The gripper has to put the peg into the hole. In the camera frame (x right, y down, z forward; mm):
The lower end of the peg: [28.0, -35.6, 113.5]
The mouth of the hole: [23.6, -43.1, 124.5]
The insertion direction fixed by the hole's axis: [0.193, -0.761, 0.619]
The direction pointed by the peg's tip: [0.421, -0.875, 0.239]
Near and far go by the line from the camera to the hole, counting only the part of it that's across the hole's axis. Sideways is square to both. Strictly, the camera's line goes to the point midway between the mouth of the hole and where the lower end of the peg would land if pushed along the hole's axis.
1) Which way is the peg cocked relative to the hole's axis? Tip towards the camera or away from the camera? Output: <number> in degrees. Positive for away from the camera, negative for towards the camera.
-21
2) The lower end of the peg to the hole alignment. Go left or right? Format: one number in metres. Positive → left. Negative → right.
0.0070
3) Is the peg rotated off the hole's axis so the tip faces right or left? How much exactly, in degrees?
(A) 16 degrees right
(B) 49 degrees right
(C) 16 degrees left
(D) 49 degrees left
A
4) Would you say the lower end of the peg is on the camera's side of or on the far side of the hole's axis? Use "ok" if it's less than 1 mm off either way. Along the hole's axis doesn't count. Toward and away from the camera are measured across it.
camera's side
